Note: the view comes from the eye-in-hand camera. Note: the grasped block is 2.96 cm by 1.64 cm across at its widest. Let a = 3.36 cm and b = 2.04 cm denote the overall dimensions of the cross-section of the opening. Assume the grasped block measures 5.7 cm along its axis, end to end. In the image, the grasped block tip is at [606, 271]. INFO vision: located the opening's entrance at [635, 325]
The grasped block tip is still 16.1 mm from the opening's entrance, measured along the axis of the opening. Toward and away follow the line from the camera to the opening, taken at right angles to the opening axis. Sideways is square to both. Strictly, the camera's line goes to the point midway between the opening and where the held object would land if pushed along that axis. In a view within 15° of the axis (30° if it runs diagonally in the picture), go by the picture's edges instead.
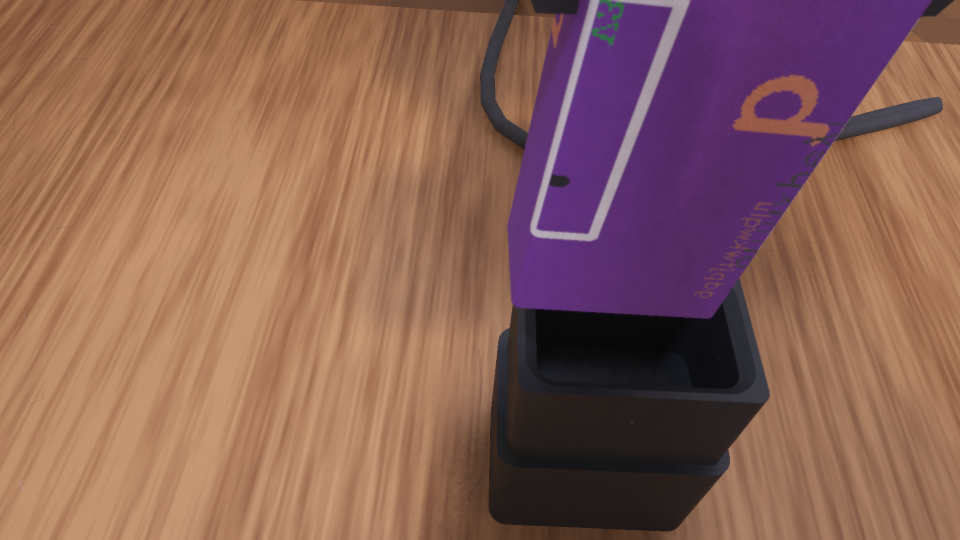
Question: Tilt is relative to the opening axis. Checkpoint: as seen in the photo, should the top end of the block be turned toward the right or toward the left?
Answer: left
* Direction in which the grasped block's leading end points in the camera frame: [-0.12, 0.61, 0.78]
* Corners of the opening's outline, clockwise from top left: [535, 273], [722, 282], [747, 383], [538, 374]
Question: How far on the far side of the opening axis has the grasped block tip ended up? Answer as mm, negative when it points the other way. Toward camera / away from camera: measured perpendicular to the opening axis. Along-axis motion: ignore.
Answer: -4
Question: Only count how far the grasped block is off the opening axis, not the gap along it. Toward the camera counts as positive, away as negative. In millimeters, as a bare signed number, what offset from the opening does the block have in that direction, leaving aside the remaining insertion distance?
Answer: 4
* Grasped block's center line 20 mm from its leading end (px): [647, 174]
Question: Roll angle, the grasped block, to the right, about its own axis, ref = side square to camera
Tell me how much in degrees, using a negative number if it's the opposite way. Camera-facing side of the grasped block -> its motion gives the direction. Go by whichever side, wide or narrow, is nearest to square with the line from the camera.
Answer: 25.2
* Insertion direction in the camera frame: [-0.04, 0.62, 0.79]
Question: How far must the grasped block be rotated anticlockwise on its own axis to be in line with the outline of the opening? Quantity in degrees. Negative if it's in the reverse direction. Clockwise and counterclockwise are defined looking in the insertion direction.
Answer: -2.6
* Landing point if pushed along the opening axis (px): [588, 330]
